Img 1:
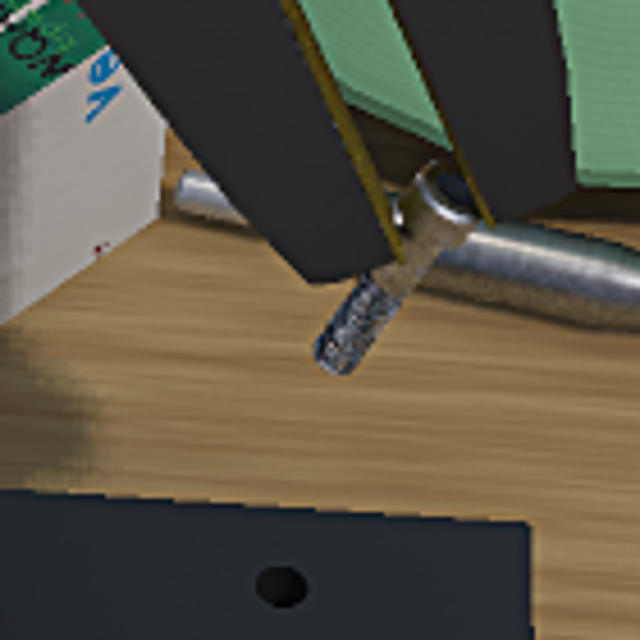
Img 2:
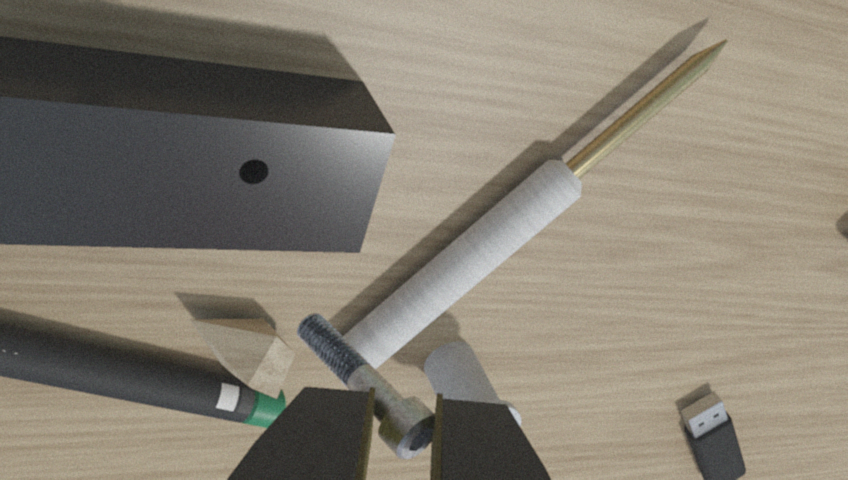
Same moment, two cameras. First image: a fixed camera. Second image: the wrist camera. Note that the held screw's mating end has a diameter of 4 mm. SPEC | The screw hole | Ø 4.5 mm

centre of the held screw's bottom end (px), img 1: [332, 357]
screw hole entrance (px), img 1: [281, 586]
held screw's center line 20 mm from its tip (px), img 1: [445, 202]
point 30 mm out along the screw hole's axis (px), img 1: [310, 355]
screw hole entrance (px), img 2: [253, 172]
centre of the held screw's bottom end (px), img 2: [309, 324]
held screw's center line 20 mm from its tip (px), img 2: [411, 430]
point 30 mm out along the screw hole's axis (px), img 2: [295, 299]
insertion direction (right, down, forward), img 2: [-0.34, -0.59, 0.73]
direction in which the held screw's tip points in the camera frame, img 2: [-0.65, -0.53, 0.54]
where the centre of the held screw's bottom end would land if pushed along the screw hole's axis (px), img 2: [261, 184]
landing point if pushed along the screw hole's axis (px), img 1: [300, 607]
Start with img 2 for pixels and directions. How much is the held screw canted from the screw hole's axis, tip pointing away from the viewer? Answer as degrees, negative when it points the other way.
-7
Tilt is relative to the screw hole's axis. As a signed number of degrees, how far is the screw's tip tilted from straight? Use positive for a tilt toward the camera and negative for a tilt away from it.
+7°
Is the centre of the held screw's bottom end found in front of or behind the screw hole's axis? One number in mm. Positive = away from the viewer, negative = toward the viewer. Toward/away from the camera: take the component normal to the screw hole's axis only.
3
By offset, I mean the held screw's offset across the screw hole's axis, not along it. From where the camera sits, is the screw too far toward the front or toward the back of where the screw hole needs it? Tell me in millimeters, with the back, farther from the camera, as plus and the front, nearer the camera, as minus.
+3 mm
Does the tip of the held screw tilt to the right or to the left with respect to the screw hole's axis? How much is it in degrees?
left, 21 deg
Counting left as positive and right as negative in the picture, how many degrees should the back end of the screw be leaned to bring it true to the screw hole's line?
21°
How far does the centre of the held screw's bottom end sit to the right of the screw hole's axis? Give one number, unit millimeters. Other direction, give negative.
1
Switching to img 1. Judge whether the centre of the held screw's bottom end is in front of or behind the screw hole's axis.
in front
